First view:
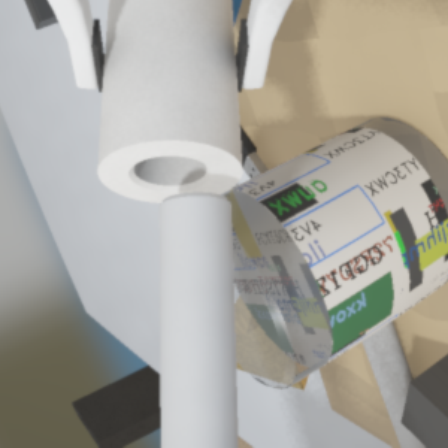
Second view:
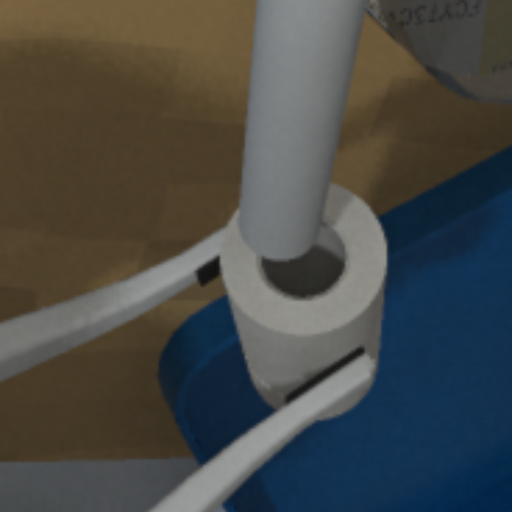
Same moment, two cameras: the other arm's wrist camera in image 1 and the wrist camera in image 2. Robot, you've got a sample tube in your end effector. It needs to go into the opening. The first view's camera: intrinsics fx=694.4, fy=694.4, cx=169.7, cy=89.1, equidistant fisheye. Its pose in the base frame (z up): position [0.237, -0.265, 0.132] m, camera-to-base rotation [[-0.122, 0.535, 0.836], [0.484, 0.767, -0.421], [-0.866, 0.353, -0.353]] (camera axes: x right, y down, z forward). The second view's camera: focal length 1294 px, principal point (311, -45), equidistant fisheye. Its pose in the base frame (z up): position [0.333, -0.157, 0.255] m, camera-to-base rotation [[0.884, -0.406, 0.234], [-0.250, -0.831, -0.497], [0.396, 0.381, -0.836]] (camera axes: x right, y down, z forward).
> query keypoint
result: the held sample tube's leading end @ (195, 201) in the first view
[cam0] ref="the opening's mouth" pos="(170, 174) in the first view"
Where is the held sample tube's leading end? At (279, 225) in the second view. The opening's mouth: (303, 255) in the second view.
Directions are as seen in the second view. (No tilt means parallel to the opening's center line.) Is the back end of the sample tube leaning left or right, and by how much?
Right, 7°
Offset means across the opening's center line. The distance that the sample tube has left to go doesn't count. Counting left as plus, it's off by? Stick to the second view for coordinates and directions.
3.6 mm
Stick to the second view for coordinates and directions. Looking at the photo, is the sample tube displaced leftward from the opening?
Yes
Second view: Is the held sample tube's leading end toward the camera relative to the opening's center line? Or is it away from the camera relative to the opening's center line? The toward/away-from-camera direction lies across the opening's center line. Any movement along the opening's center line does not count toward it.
Away
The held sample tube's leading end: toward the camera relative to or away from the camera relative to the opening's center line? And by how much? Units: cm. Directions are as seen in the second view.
Away, 0.36 cm
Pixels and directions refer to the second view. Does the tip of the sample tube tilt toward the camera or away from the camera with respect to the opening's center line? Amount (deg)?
Toward, 4°
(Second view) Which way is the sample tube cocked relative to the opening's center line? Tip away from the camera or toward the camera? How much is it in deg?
Toward, 4°
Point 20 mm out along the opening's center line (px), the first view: (170, 269)
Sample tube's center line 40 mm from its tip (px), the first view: (199, 407)
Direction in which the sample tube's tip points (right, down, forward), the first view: [-0.01, -0.91, 0.42]
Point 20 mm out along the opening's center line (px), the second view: (299, 214)
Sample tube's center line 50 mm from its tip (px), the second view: (301, 68)
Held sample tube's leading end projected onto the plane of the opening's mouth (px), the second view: (280, 238)
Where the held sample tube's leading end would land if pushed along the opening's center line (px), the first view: (194, 171)
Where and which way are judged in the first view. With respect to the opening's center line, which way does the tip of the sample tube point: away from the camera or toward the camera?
Toward
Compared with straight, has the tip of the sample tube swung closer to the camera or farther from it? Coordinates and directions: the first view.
closer
